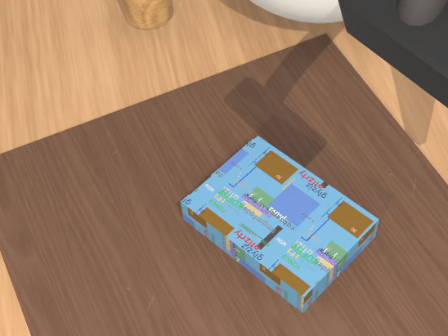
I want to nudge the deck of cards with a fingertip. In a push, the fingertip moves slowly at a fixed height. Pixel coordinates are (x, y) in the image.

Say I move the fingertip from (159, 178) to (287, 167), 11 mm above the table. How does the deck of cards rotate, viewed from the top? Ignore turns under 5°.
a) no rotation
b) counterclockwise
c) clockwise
c
